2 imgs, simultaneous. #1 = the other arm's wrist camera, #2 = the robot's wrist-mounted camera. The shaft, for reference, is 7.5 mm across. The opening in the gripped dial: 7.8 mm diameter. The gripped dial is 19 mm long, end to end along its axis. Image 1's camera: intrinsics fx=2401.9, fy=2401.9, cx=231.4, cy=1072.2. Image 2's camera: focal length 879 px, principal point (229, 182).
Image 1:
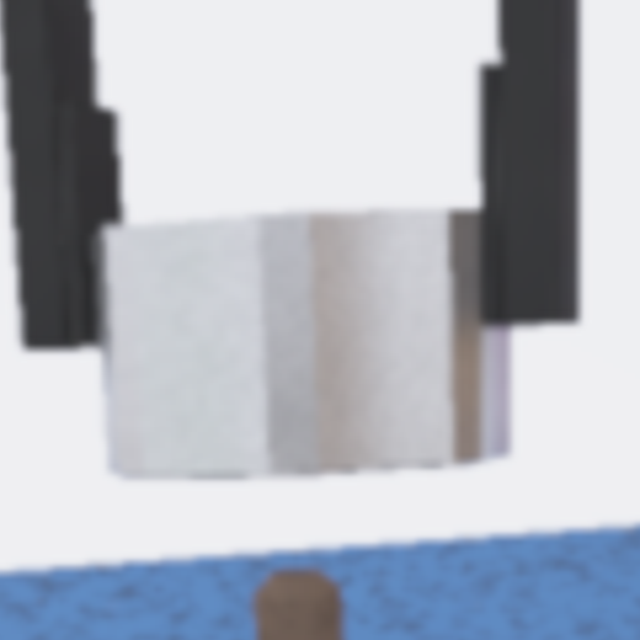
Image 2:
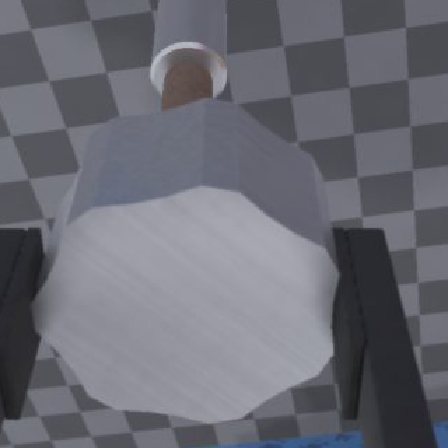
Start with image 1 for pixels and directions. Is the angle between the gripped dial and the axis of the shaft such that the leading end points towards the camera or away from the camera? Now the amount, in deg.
6° towards
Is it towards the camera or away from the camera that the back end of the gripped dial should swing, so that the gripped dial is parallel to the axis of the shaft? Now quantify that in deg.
6° towards
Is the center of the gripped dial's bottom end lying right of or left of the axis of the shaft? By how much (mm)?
1 mm right
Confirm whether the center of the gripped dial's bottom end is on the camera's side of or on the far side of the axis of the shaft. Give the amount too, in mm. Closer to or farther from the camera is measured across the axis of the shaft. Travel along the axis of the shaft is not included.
1 mm to the camera's side
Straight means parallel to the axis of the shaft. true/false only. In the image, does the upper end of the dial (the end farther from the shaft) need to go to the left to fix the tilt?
true
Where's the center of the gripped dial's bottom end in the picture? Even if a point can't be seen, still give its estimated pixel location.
(306, 467)
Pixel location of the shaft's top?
(295, 571)
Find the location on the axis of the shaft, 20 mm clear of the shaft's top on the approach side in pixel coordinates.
(279, 324)
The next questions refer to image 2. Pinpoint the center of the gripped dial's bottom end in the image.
(194, 215)
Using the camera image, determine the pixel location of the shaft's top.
(183, 170)
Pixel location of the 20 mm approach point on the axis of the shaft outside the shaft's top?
(177, 278)
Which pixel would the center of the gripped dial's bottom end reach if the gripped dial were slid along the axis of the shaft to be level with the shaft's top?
(196, 172)
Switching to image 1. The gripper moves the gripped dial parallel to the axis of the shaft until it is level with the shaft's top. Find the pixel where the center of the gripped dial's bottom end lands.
(313, 572)
